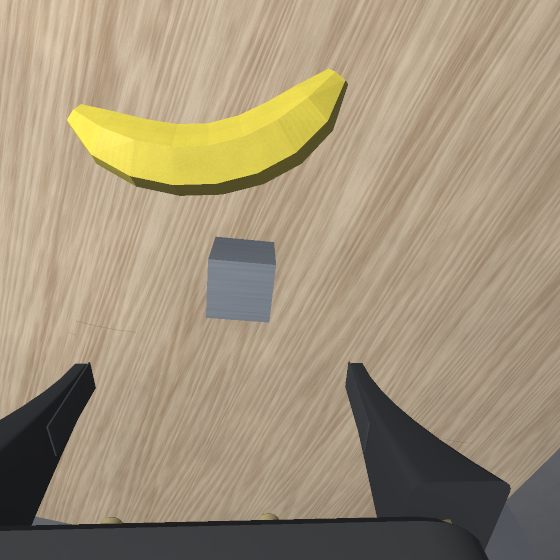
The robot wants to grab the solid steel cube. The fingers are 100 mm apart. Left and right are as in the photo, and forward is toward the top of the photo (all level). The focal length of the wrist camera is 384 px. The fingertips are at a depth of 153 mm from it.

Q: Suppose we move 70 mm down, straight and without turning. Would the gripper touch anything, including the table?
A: No
